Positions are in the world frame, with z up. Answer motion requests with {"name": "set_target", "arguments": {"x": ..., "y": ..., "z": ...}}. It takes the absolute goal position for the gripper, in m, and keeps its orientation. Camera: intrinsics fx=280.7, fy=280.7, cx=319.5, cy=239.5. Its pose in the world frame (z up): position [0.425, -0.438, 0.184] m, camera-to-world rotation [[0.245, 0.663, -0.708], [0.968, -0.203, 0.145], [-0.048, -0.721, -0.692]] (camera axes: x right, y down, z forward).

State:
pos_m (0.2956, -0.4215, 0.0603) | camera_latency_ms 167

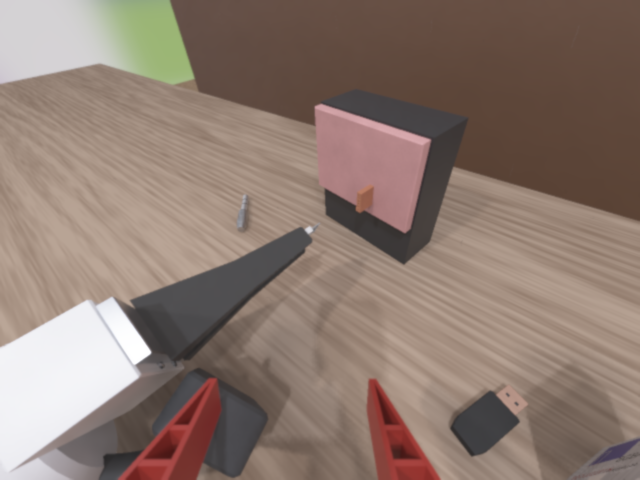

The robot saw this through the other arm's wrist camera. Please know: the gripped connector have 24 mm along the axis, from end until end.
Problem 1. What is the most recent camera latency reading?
167 ms

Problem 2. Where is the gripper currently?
(0.2956, -0.4215, 0.0603)

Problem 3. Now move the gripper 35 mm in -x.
{"name": "set_target", "arguments": {"x": 0.2606, "y": -0.4215, "z": 0.0603}}

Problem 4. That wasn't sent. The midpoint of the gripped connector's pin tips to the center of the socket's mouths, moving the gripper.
{"name": "set_target", "arguments": {"x": 0.2756, "y": -0.3853, "z": 0.0581}}
